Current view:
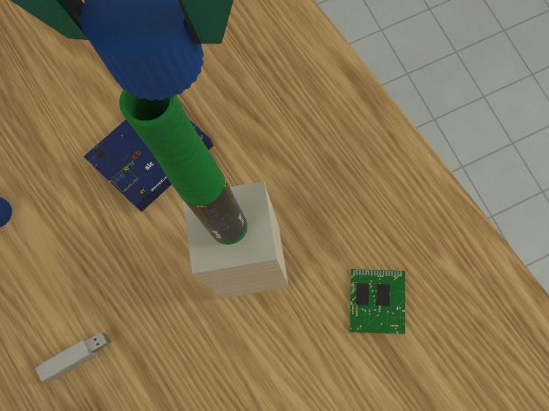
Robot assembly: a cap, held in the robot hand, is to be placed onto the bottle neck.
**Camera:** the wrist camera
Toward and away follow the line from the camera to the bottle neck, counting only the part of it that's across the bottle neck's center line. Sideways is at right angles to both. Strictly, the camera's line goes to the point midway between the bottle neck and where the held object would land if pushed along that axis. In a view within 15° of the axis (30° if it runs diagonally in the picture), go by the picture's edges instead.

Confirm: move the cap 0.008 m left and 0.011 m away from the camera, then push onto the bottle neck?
Yes. It's already straight, so go ahead.
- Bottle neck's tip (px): (147,99)
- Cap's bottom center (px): (157,59)
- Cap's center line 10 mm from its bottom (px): (140,26)
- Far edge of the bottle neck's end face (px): (134,78)
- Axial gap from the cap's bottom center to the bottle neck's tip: 0.024 m
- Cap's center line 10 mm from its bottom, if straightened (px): (140,27)
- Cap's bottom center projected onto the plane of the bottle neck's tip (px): (187,116)
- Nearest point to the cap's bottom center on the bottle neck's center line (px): (108,40)
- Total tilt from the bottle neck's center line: 1°
